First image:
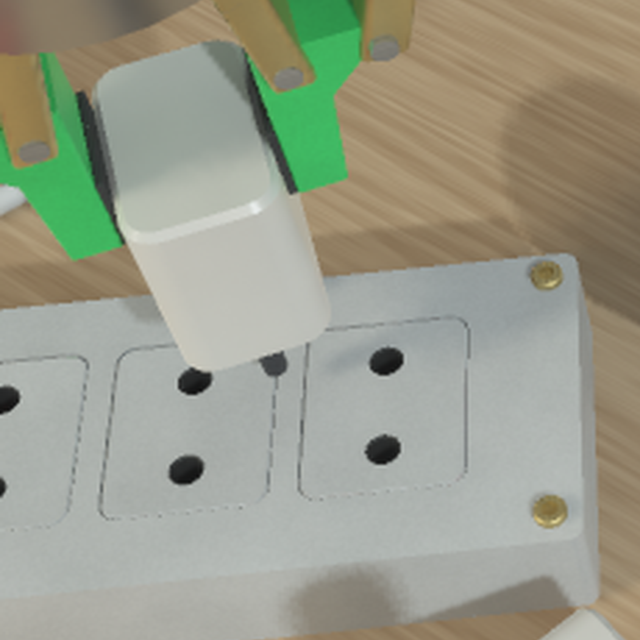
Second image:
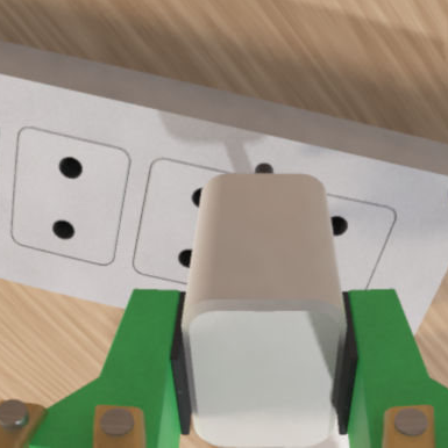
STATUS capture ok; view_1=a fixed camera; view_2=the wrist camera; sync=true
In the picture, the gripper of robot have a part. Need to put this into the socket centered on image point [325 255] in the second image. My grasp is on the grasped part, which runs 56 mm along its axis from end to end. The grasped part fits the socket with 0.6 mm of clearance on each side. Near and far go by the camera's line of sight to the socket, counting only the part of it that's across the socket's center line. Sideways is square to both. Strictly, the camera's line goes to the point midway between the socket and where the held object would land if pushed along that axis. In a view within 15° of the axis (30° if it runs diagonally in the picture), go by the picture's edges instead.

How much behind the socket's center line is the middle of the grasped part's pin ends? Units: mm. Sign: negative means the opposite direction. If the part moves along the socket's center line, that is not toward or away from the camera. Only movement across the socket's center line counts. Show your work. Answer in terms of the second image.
The second image: leading end at (264, 204), socket at (325, 255)
The first image: leading end at (265, 326), socket at (384, 404)
Let g be the gap along the axis, d the offset away from the second image's camera, and s the offset to the right in the second image
s ≈ -13.8 mm
In the second image it looks -14.3 mm out along the axis: 0.58 g + 0.81 d + 0.06 s = -14.3
In the first image it looks 20.4 mm out along the axis: 0.59 g - 0.8 d + 0.05 s = 20.4
Solving: g = 6.7 mm, d = -21.4 mm
So: -21.4
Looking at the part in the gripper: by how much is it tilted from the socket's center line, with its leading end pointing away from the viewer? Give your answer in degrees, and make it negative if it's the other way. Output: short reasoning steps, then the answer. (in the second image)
Leading end at (264, 204)
50 mm back along its center line: (264, 360)
If it were straight, that would be at (267, 350)
The difference has a component of 9.3 px away from the viewer
At about 4.09 px/mm, that's 9.3 / 4.09 = 2.3 mm
Its back end leans asin(2.3 / 50) = 3° that way, so its leading end points toward the viewer
So: -3
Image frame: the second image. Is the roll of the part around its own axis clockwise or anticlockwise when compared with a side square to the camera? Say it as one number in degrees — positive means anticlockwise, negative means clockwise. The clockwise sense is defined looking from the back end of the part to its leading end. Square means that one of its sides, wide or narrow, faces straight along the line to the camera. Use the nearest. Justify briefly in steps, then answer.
Across its leading end, its midline runs from (255, 204) to (272, 204)
Square to the camera, that would run from (255, 204) to (272, 204)
So it's rolled about 0°
So: 0
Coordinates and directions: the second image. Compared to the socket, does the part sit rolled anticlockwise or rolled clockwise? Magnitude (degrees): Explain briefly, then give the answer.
Across its leading end, its midline runs from (255, 204) to (272, 204)
Matched to the socket, that would run from (255, 202) to (272, 206)
So it's rolled about 14° anticlockwise
So: anticlockwise, 14 deg
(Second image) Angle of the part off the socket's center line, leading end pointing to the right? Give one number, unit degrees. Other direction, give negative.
1
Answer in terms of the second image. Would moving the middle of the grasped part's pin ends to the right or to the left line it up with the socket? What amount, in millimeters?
right, 13.8 mm
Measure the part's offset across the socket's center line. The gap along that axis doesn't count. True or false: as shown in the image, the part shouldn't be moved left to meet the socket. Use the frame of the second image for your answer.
True
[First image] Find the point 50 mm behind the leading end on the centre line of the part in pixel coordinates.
(192, 158)
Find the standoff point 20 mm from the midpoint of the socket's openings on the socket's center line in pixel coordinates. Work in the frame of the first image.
(361, 339)
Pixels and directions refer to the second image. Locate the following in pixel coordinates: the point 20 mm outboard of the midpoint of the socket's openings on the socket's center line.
(332, 303)
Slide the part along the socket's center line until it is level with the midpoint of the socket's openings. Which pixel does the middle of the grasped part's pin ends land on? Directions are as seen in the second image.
(263, 191)
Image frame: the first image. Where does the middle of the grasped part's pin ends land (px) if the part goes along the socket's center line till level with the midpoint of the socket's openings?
(274, 347)
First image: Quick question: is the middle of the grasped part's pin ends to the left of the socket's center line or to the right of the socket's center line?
left
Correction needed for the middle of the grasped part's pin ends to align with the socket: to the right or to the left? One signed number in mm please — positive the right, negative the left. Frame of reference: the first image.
14.5
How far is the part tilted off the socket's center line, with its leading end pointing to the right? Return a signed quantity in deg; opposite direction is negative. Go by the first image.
1
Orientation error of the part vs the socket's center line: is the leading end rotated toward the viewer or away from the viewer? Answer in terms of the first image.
away
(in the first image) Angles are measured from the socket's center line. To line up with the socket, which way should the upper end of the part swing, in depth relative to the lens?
Away from the lens
